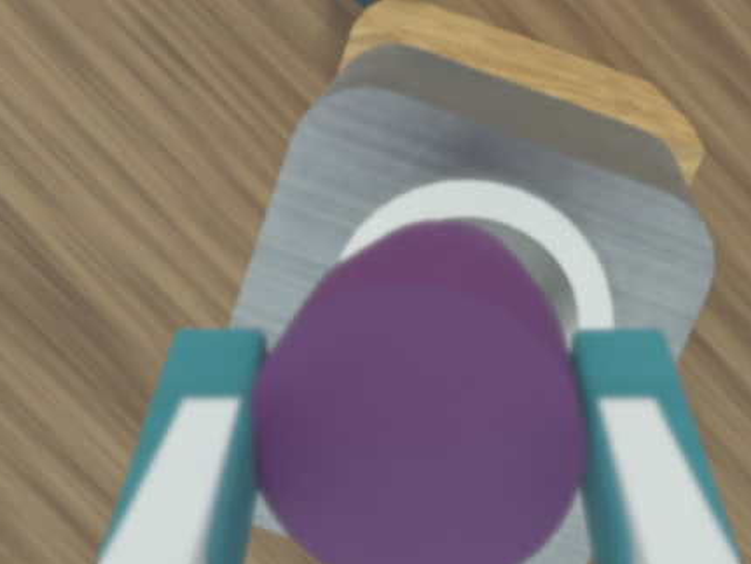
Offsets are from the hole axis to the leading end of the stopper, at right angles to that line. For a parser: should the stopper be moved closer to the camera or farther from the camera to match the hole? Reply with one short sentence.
It should be moved farther from the camera.
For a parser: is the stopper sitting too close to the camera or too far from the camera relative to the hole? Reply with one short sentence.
It is too close to the camera.
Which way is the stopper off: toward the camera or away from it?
Toward the camera, 9.2 mm.
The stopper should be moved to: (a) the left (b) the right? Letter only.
b
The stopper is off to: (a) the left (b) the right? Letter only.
a
